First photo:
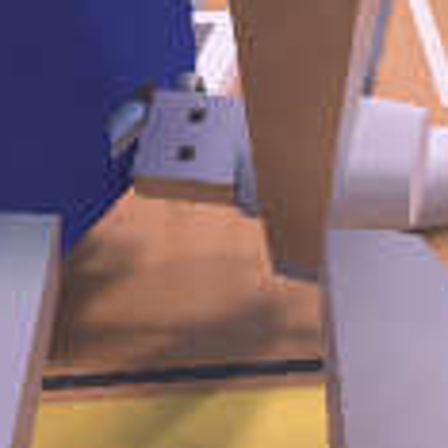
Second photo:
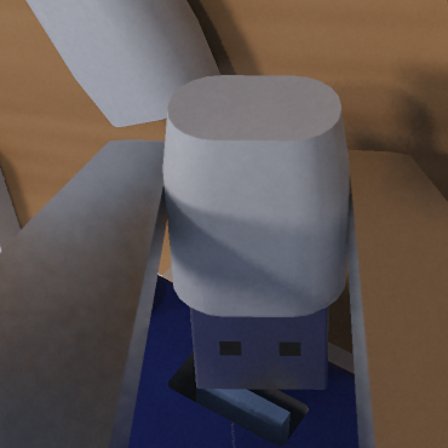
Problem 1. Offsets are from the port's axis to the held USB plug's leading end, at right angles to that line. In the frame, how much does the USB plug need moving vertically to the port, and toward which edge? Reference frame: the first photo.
2.7 mm, toward the top edge
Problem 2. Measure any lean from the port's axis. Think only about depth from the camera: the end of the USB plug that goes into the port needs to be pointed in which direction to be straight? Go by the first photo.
Away from the camera
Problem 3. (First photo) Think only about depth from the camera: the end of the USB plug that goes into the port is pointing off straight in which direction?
Toward the camera
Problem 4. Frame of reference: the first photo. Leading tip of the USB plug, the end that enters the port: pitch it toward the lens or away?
Away
